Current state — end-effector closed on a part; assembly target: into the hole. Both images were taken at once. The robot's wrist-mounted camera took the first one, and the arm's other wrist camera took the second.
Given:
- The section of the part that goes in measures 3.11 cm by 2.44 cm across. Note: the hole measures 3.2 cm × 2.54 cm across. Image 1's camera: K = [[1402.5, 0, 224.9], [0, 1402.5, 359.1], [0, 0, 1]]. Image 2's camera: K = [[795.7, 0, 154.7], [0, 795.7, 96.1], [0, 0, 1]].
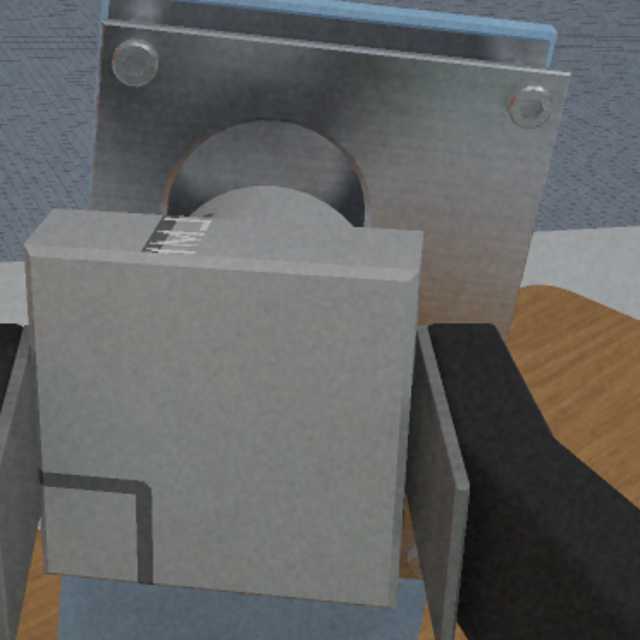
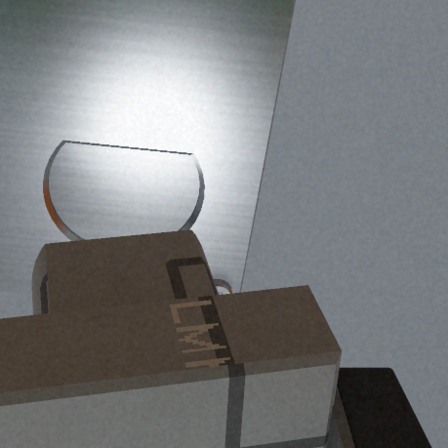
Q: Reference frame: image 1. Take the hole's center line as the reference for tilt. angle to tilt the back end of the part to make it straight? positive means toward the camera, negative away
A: -5°
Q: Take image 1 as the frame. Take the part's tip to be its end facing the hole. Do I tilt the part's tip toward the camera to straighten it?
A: Yes.
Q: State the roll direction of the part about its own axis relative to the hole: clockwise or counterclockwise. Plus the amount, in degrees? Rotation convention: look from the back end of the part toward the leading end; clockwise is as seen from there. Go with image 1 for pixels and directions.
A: counterclockwise, 6°
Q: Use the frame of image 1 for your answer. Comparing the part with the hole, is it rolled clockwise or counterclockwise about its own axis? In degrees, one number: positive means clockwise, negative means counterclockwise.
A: -6
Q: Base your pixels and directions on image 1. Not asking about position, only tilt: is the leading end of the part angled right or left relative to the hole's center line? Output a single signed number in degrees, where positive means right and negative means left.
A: 9
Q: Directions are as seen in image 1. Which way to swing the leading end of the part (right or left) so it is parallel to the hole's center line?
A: left
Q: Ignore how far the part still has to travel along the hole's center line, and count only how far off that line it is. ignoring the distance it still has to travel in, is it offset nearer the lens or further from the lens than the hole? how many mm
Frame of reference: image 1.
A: nearer the lens, 1.2 mm
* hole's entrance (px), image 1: (266, 217)
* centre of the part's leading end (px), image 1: (268, 289)
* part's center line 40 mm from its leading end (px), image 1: (222, 418)
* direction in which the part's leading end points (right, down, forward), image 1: [0.16, -0.42, 0.89]
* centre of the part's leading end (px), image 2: (120, 277)
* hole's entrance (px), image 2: (123, 190)
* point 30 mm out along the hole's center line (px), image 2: (117, 276)
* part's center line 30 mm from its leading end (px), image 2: (146, 411)
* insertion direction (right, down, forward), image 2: [0.00, -0.39, 0.92]
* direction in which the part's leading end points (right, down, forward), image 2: [-0.16, -0.45, 0.88]
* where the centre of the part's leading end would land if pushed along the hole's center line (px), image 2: (125, 195)
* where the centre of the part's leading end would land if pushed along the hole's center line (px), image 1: (264, 210)
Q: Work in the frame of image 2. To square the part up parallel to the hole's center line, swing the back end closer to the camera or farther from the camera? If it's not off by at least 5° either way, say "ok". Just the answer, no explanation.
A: ok
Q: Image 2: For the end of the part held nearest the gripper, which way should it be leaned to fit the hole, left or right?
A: left
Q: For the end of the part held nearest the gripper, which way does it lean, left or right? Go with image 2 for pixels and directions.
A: right
